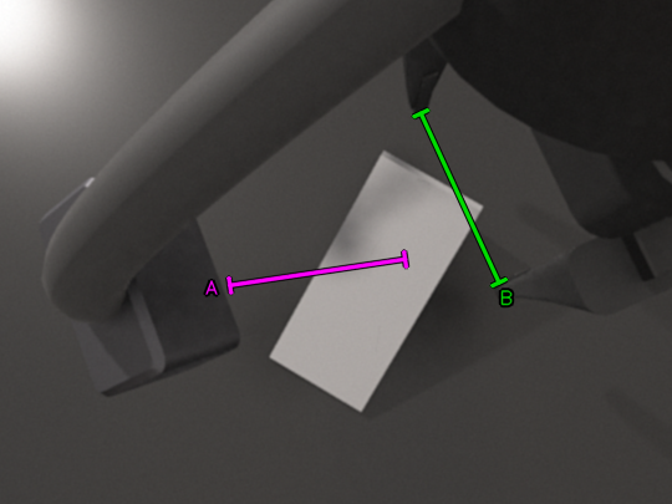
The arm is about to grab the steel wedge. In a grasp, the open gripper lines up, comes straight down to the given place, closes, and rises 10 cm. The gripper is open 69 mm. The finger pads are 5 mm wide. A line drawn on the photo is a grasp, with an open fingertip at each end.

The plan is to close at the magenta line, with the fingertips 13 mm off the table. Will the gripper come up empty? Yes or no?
Yes
